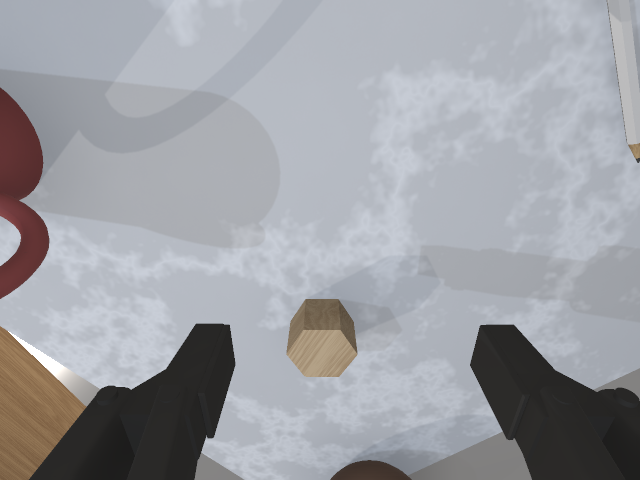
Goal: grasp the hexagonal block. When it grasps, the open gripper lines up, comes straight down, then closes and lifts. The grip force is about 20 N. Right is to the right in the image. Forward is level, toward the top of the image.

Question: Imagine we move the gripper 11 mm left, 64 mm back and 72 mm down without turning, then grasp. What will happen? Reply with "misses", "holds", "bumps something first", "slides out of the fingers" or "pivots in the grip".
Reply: holds

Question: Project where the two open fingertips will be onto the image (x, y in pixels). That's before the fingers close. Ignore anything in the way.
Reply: (255, 340) and (387, 340)
